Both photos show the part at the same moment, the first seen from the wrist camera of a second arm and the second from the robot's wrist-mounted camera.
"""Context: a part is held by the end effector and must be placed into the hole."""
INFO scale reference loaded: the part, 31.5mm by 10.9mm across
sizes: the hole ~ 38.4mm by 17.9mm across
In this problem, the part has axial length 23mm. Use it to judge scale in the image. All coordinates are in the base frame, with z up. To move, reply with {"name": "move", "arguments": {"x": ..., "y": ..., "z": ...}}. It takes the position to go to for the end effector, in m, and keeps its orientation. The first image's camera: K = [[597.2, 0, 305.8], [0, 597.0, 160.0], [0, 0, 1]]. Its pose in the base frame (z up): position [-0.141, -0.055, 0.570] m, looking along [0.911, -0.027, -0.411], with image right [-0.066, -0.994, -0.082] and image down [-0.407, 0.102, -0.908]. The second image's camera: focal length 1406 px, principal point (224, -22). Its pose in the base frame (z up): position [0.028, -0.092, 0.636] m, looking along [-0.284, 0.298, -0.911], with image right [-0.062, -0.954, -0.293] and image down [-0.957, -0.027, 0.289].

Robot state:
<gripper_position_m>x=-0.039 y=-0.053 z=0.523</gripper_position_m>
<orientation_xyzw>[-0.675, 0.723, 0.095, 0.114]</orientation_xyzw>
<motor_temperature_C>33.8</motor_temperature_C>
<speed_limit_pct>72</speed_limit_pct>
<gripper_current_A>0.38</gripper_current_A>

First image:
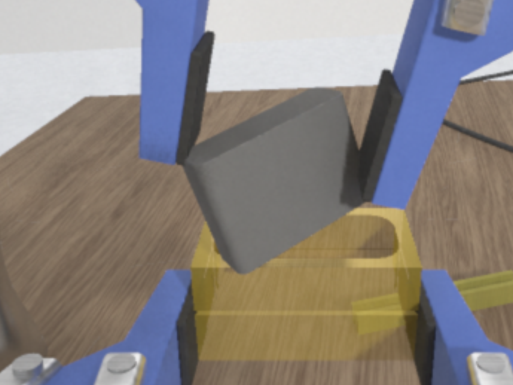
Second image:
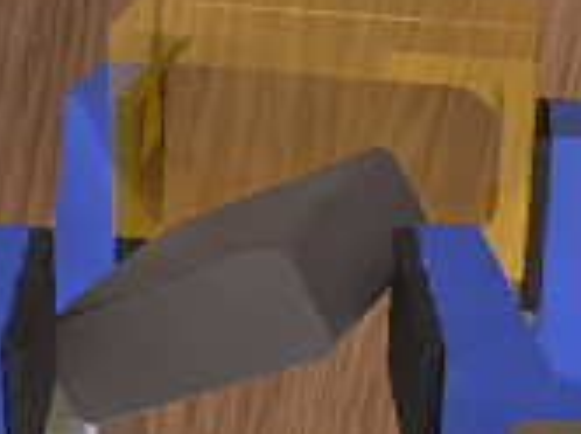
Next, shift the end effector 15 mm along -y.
{"name": "move", "arguments": {"x": -0.039, "y": -0.068, "z": 0.523}}
